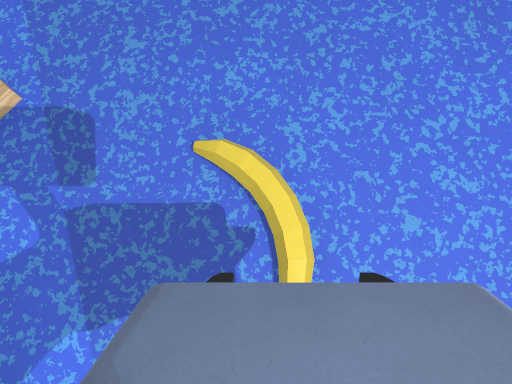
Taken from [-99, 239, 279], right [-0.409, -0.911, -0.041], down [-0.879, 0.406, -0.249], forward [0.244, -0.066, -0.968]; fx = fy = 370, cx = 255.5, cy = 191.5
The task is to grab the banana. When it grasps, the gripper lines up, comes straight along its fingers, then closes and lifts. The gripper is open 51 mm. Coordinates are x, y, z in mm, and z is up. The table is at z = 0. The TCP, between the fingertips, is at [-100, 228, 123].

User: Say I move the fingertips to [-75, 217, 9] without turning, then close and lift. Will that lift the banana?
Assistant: Yes
